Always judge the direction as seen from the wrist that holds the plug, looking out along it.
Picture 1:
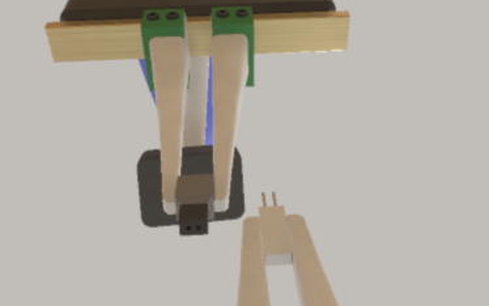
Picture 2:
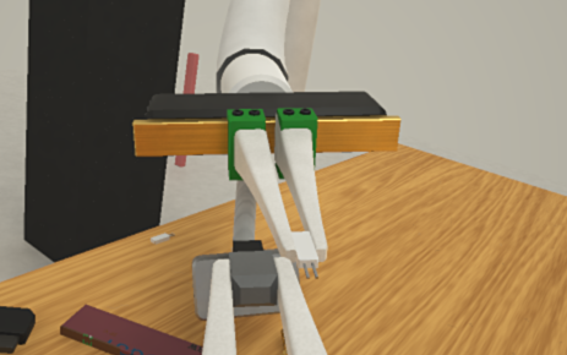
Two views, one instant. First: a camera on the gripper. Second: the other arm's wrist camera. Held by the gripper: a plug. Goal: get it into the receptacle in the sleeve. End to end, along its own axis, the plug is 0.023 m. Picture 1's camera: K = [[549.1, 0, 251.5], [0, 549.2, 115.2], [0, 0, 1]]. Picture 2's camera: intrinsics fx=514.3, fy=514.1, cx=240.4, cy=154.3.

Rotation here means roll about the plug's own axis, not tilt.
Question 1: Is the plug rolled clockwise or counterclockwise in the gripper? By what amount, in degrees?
0 deg

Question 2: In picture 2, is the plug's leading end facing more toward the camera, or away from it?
Toward
